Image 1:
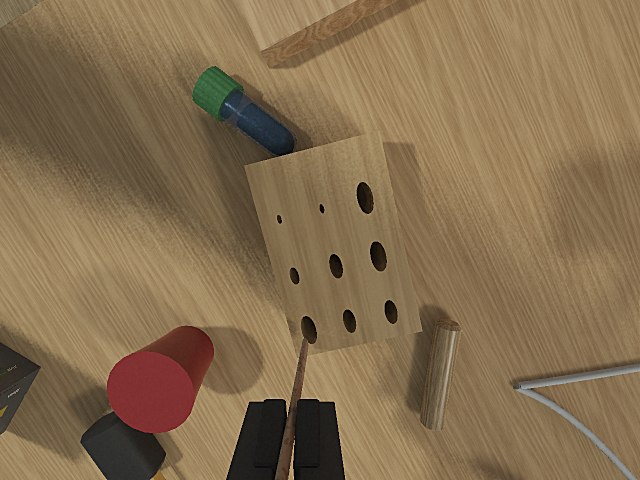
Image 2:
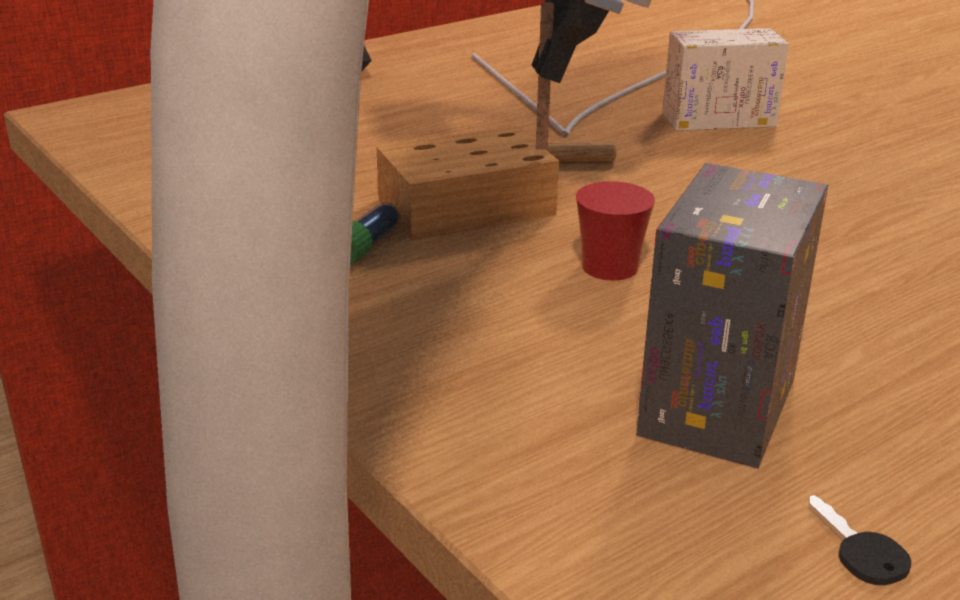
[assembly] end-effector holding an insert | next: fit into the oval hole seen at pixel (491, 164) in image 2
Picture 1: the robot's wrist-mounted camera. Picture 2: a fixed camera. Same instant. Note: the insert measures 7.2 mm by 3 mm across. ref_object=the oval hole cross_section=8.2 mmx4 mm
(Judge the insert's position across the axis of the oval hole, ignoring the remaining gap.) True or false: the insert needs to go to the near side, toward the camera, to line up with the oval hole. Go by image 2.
True
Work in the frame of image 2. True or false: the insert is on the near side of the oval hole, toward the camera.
False
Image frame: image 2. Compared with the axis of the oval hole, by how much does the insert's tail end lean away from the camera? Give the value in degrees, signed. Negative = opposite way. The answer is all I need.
0
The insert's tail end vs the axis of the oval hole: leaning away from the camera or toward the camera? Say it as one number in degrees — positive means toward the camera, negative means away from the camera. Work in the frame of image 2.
0
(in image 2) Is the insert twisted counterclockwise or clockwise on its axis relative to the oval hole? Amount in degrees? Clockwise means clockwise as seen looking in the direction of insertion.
Clockwise, 14 degrees
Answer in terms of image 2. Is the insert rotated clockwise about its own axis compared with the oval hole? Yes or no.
Yes
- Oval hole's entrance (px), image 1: (294, 276)
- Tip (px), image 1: (305, 345)
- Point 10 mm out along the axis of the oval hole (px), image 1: (291, 282)
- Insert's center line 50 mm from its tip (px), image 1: (291, 423)
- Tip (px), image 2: (541, 148)
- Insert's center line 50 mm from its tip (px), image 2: (545, 63)
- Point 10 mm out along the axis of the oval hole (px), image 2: (491, 148)
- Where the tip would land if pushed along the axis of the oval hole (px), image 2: (541, 158)
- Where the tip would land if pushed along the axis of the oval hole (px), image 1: (306, 339)
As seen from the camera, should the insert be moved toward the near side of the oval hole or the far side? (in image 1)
near
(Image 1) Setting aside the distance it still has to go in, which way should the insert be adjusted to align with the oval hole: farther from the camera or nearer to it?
Nearer
